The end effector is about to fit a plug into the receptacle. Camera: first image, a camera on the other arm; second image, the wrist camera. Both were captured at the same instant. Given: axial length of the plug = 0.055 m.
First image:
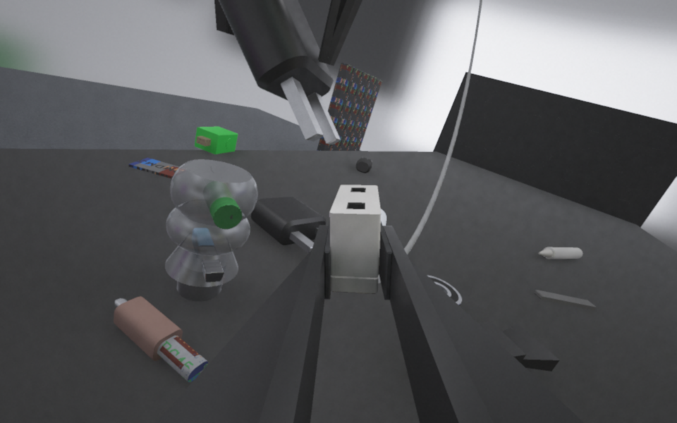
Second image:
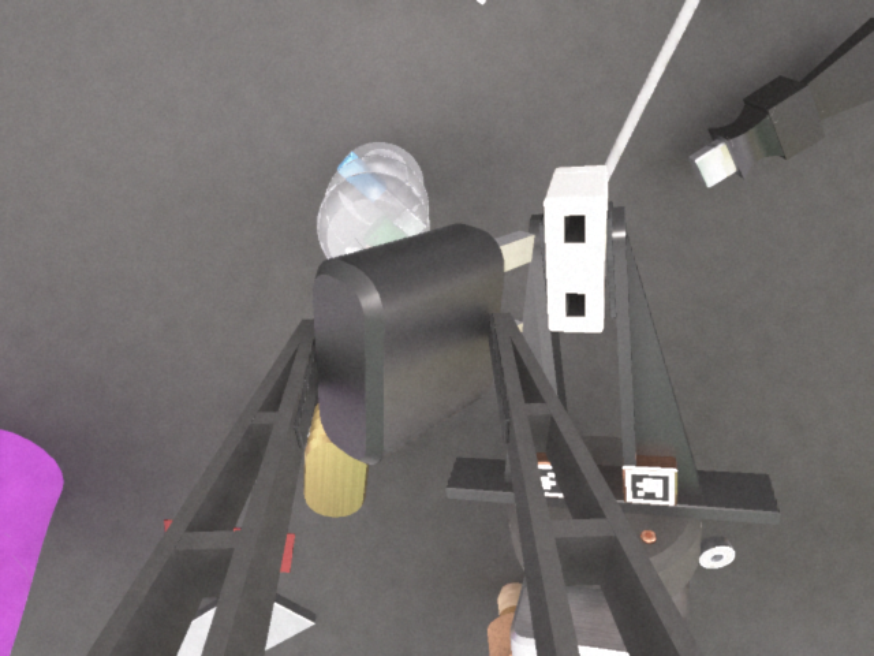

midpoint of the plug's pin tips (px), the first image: (325, 140)
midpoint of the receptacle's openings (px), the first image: (357, 196)
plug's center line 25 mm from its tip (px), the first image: (294, 71)
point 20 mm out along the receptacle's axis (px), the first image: (358, 136)
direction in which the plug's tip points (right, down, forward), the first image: [0.41, 0.91, 0.05]
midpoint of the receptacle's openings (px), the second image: (574, 268)
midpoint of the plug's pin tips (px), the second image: (521, 289)
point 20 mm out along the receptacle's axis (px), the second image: (568, 307)
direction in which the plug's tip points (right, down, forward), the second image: [0.68, -0.31, 0.67]
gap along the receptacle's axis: 18.3 mm
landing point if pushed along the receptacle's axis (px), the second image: (531, 256)
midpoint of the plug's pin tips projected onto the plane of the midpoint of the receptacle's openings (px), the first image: (326, 193)

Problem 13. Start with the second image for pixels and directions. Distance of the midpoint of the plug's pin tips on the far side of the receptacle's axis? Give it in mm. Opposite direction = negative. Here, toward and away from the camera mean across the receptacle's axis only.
-0.9

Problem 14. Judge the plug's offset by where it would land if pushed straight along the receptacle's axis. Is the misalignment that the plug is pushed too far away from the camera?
No

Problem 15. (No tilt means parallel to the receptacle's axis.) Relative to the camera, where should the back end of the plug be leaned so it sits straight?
Away from the camera

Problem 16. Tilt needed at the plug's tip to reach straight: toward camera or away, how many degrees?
Toward, 5°

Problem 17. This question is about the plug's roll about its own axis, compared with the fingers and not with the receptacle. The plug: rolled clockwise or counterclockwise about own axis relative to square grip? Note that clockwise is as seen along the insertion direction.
clockwise

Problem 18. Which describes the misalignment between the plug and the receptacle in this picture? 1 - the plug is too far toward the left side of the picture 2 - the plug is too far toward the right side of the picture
1

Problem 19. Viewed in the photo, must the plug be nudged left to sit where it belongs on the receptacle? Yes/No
No

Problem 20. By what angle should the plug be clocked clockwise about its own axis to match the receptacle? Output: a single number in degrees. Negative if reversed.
-7

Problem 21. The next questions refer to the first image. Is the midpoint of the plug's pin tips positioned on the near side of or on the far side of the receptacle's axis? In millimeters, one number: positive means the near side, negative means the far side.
-4.5

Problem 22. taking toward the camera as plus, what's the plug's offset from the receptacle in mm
-4.5 mm
